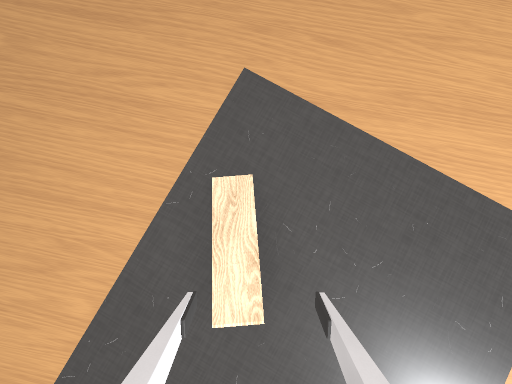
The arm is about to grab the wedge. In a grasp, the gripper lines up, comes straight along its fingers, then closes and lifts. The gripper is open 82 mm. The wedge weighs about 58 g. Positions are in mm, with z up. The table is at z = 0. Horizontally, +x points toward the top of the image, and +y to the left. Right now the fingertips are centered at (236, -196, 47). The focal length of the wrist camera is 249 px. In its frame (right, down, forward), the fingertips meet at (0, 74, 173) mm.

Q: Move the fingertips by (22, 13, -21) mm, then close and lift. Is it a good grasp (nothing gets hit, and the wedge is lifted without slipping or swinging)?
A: Yes.

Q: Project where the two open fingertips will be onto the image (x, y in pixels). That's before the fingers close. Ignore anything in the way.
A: (187, 261) and (291, 261)
